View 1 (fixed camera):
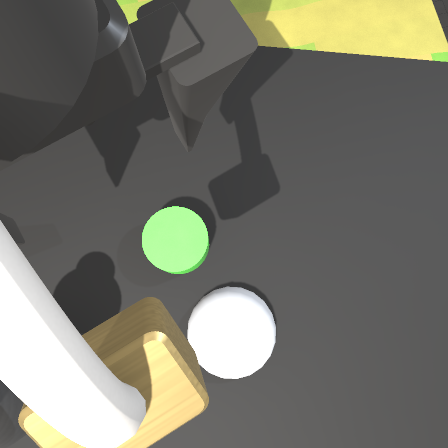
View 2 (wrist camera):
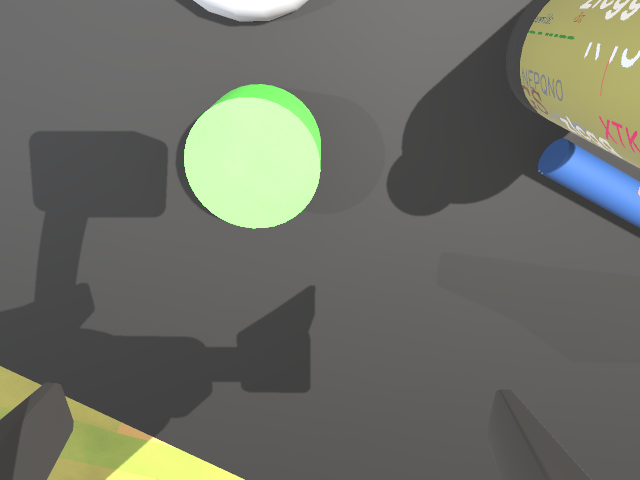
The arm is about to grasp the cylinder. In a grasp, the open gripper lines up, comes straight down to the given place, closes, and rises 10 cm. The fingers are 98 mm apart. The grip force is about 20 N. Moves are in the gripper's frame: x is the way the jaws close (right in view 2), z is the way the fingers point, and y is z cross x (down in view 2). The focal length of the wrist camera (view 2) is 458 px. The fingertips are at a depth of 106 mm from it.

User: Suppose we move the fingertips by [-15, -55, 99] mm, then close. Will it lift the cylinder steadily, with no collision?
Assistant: No.

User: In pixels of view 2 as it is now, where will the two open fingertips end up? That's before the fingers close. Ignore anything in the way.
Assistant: [125, 87] and [392, 89]

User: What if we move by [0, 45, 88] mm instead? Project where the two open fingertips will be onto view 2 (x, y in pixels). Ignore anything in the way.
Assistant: [191, 322] and [410, 325]

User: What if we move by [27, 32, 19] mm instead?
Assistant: [216, 433] and [543, 438]

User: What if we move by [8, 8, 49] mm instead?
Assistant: [170, 306] and [463, 310]

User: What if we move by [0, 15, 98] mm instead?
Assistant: [188, 254] and [413, 257]
